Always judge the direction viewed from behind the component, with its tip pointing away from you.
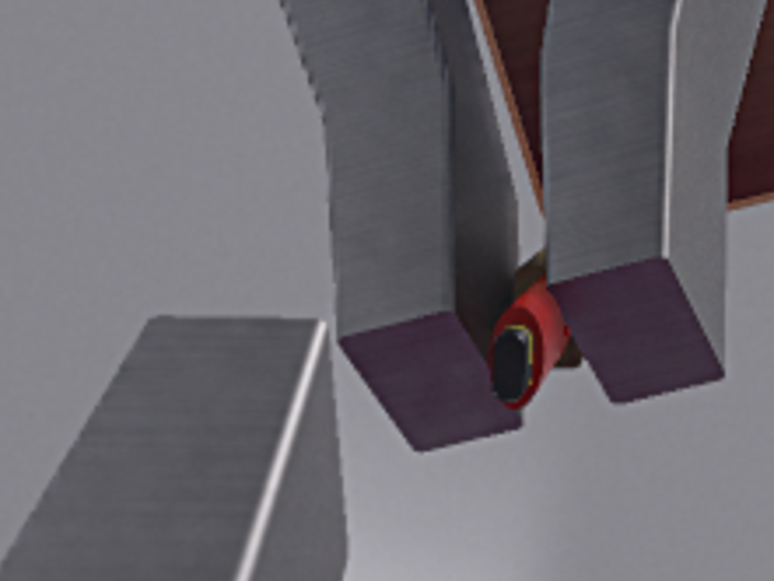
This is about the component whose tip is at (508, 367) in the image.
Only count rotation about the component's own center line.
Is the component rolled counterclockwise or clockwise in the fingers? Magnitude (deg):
counterclockwise, 18.0°

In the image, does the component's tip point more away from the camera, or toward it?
toward

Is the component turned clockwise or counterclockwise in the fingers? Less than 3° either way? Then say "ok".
counterclockwise
